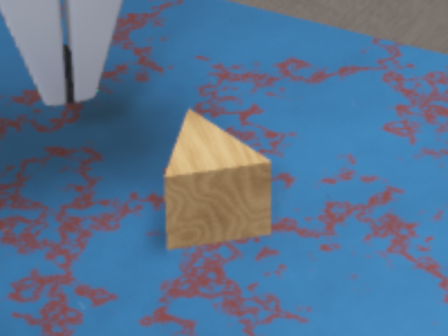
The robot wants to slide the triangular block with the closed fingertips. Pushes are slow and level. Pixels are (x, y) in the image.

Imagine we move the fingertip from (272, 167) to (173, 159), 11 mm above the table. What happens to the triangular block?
It slides, and turns counterclockwise by about 35° (seen from above).
